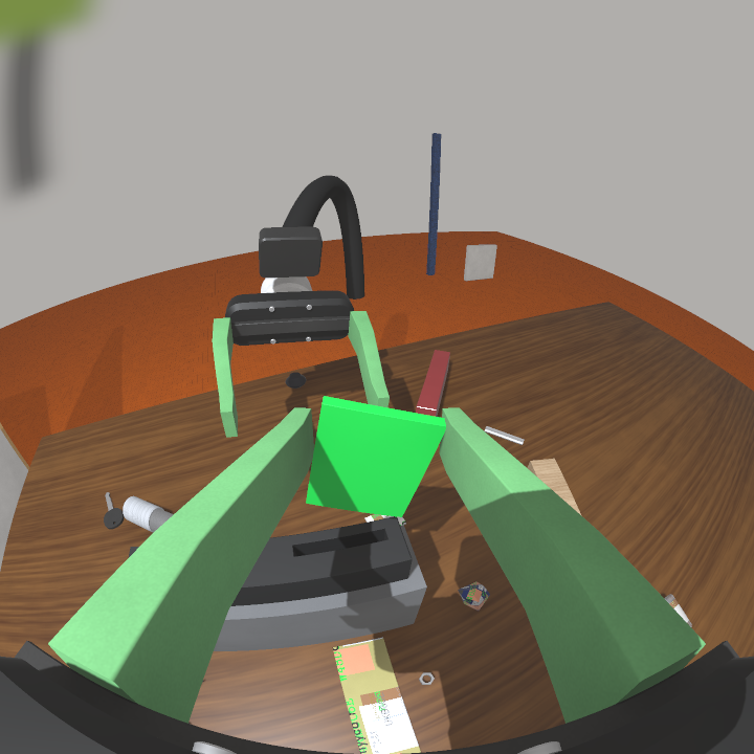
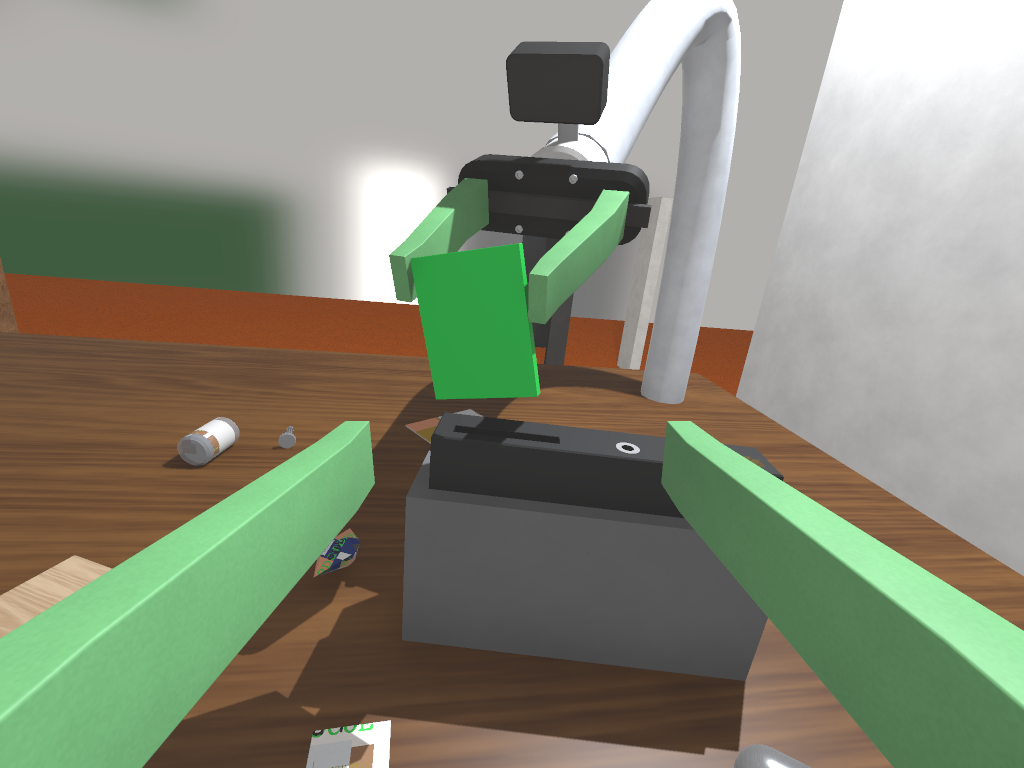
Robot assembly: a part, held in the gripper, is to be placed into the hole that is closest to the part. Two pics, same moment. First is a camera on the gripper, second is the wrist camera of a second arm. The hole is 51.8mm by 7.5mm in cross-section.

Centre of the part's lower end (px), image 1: [354, 507]
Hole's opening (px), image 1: [340, 543]
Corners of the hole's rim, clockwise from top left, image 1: [292, 544], [384, 528], [388, 539], [293, 556]
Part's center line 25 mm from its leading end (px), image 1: [364, 477]
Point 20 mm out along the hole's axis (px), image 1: [336, 524]
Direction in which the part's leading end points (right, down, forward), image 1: [-0.23, 0.82, 0.53]
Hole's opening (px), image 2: [506, 434]
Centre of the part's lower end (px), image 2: [486, 396]
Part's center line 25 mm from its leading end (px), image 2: [478, 343]
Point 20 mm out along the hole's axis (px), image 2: [510, 396]
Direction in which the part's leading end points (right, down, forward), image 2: [0.13, 0.95, 0.27]
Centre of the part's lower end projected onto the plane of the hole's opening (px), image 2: [483, 438]
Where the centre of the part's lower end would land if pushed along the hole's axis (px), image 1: [356, 528]
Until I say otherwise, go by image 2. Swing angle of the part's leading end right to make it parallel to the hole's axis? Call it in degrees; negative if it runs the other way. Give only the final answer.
-13
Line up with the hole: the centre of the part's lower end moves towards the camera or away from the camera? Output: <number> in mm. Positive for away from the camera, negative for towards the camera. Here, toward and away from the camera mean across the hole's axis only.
7
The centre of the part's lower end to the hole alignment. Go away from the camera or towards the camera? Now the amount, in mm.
7 mm away
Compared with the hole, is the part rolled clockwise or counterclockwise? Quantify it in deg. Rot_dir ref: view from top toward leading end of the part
14° clockwise
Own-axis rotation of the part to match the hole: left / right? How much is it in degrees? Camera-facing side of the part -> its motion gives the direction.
14° right
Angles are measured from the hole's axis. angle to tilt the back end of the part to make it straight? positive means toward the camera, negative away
+3°
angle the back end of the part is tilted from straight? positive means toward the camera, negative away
-3°
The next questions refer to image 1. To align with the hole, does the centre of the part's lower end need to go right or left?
Left
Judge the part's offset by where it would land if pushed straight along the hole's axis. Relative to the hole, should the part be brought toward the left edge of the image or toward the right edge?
It should be brought toward the left edge.
